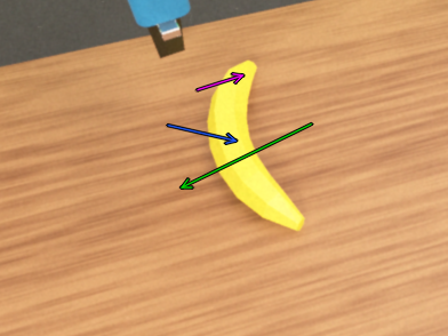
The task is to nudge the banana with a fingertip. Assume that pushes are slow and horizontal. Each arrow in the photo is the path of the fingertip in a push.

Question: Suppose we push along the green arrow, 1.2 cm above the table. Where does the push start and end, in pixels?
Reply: From [311, 124] to [181, 187]

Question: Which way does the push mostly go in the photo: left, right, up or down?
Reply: left

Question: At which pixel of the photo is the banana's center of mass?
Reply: [240, 140]

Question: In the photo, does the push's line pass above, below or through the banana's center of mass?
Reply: Below it

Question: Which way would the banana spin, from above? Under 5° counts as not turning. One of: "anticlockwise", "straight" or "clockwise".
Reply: clockwise
